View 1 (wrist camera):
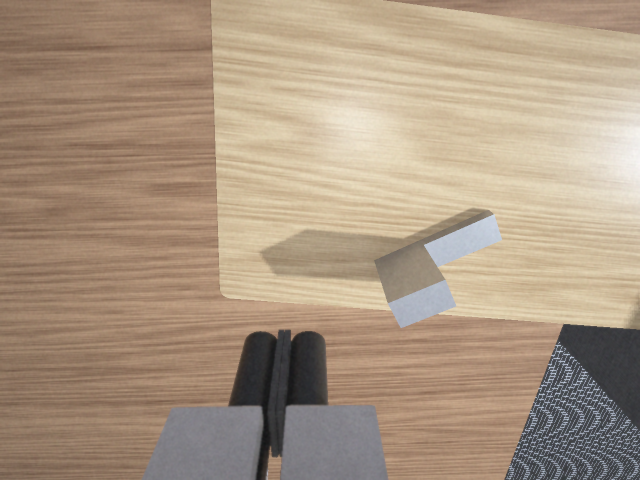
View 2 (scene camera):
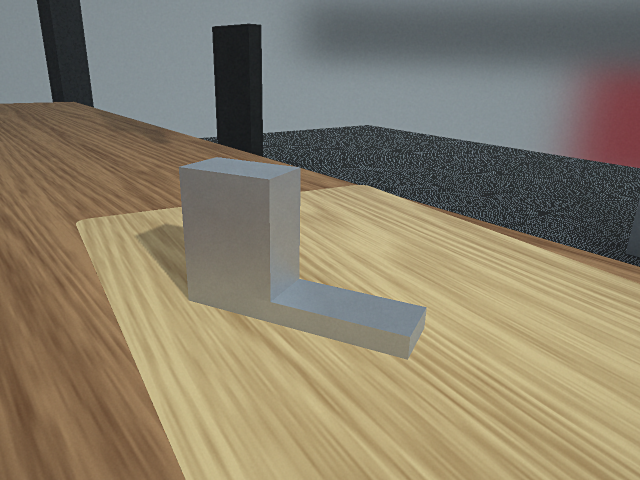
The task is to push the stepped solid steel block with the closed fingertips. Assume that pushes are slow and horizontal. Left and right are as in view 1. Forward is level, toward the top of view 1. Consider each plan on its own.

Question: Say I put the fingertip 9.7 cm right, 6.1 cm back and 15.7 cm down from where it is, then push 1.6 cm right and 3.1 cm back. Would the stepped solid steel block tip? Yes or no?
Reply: Yes

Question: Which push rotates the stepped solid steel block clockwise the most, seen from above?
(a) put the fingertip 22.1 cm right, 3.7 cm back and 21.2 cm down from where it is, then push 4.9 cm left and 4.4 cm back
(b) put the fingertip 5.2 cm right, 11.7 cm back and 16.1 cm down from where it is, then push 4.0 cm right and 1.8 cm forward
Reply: (a)
